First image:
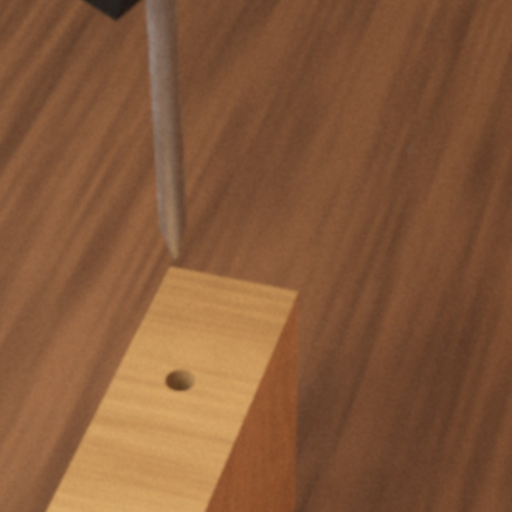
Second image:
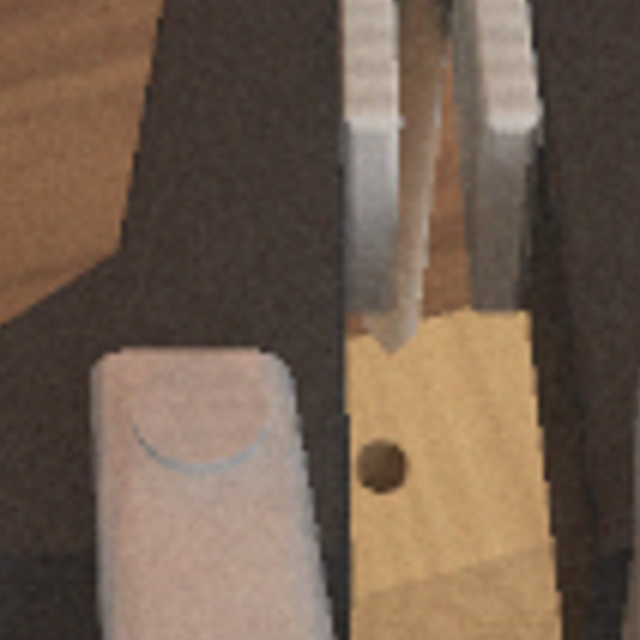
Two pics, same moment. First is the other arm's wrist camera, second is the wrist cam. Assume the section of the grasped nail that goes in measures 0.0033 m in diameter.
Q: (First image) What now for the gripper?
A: It's lined up and straight, so slide it straight in.
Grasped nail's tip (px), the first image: [175, 257]
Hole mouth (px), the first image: [180, 380]
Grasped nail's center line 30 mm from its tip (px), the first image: [163, 49]
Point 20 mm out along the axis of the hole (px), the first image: [173, 266]
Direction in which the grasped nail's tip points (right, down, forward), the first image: [0.04, 0.67, 0.74]
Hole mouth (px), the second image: [381, 466]
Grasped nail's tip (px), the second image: [389, 352]
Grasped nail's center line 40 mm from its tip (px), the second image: [414, 45]
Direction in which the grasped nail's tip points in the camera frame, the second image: [0.02, 0.50, 0.86]
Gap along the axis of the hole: 21.4 mm
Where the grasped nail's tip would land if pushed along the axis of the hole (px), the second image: [380, 464]
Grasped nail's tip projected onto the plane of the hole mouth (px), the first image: [181, 380]
